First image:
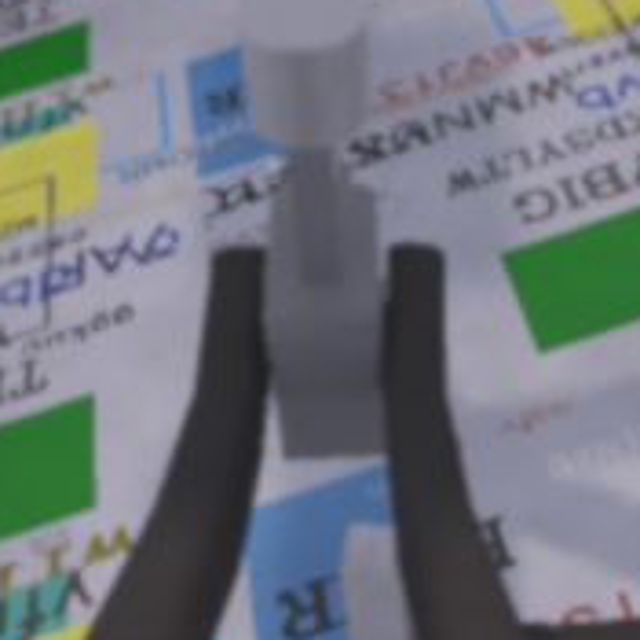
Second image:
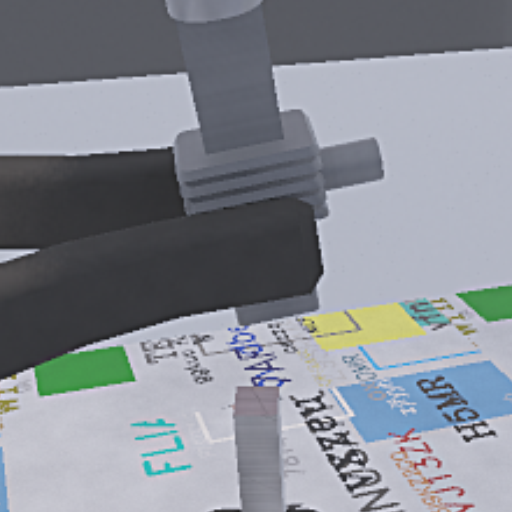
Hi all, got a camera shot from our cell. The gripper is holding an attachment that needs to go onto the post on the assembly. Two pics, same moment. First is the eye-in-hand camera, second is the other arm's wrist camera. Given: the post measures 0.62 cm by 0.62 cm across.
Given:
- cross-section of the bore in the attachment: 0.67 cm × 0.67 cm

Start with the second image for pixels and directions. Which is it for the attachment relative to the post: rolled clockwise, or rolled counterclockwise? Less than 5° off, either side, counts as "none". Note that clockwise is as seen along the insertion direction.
Counterclockwise
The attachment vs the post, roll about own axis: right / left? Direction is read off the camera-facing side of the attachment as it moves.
Right
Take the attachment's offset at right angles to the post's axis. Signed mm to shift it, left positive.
3.3 mm
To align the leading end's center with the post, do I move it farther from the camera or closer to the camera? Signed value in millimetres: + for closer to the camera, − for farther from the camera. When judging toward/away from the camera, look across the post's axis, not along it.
2.4
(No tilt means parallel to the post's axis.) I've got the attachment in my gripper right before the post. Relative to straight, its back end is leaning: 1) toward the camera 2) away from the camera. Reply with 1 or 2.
1
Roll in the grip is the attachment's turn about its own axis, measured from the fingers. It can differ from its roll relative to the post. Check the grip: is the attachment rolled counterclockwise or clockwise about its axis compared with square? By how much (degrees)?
Counterclockwise, 2.8°
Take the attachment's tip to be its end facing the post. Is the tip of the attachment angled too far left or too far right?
Too far right
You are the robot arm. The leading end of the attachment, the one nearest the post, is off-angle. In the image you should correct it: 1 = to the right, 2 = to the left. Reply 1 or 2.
2
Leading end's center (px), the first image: [336, 413]
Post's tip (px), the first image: [373, 549]
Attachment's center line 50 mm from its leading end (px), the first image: [304, 32]
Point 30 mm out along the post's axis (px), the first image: [341, 334]
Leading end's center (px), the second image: [274, 295]
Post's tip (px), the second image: [256, 400]
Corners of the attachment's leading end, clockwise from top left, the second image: [230, 279], [307, 263], [321, 311], [239, 329]
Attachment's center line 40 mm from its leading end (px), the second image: [219, 17]
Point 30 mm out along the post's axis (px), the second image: [243, 216]
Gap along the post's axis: 16.1 mm
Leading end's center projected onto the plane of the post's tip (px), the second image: [279, 387]
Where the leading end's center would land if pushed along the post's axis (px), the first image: [352, 523]
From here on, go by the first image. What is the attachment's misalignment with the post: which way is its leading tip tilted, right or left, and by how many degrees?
Left, 2.6 degrees
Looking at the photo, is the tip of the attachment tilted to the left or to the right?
To the left.
